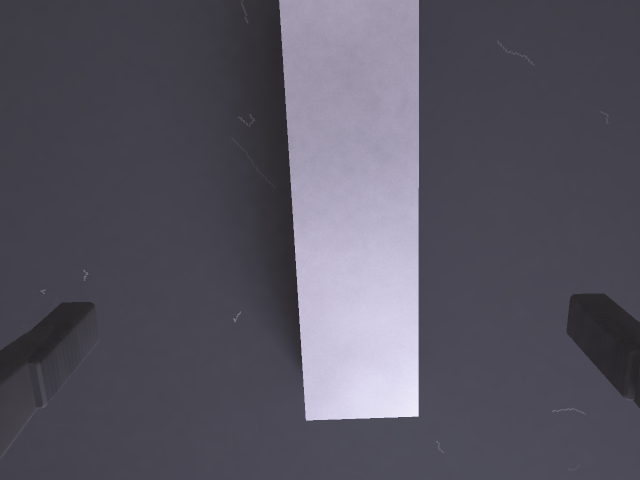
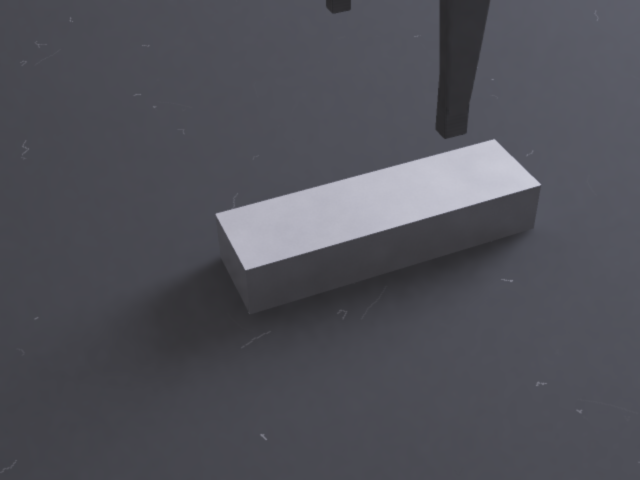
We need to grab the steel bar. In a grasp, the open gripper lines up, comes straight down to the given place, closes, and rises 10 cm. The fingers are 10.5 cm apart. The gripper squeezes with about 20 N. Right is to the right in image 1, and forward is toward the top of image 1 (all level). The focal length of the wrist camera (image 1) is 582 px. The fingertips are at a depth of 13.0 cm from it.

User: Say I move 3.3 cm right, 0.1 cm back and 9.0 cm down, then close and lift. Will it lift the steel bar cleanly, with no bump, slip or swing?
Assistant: Yes

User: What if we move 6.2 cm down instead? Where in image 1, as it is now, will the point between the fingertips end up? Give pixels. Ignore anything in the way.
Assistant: (329, 238)

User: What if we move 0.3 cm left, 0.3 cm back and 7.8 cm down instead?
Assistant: (321, 234)

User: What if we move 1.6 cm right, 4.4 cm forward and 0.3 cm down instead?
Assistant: (408, 115)

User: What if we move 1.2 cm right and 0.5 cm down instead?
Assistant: (383, 309)

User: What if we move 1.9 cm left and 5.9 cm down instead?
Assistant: (271, 240)

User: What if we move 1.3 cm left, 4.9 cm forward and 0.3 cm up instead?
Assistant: (265, 91)
